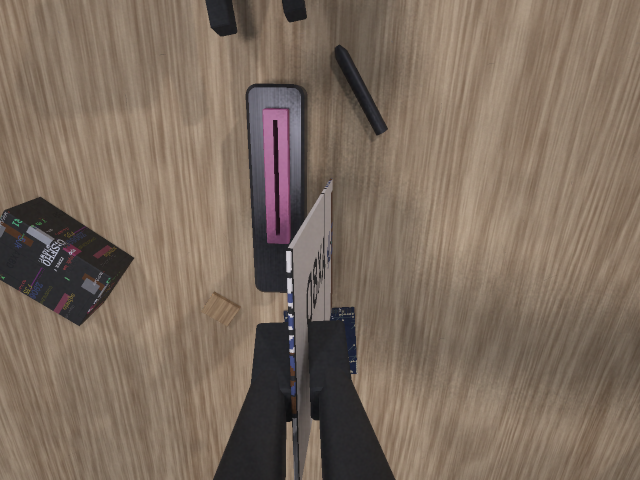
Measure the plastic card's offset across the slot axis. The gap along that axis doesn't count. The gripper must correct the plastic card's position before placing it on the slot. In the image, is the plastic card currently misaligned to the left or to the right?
To the right

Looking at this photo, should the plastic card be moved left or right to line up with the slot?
It should be moved left.

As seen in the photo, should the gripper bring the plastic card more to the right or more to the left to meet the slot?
It should bring it more to the left.

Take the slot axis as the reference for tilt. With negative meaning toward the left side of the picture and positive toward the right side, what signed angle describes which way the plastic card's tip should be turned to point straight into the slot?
-6.8°

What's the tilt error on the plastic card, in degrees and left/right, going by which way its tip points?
6.8° right

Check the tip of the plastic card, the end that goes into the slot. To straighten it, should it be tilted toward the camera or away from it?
Toward the camera

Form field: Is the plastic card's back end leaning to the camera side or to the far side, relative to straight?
The back end leans 2.9° to the camera side.

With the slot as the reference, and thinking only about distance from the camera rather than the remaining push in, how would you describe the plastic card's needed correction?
Closer to the camera

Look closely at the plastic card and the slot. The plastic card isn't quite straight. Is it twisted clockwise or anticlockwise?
anticlockwise

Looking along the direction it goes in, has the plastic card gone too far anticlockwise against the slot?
Yes
